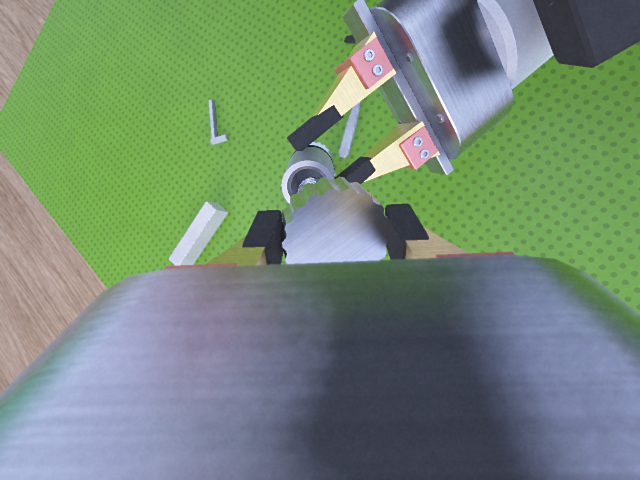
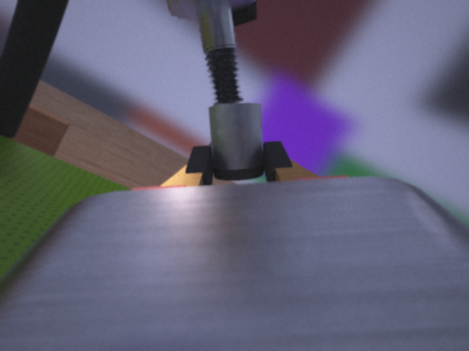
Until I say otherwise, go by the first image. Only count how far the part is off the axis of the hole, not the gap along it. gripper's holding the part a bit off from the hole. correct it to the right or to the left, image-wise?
to the left
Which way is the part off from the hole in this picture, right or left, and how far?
Right, 3 mm
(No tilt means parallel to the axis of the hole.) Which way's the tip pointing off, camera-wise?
Away from the camera.
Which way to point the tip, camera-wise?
Toward the camera.
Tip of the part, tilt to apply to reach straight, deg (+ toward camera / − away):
3°
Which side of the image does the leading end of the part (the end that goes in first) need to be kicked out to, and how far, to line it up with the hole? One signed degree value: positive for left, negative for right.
-11°
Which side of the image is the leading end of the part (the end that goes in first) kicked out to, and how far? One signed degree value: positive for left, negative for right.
11°
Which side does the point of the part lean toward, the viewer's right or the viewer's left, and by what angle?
The viewer's left, 11°
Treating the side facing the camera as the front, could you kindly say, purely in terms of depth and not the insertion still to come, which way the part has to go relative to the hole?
Toward the front
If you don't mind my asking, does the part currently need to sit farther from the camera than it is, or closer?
closer
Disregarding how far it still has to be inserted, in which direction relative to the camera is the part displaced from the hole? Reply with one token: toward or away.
away
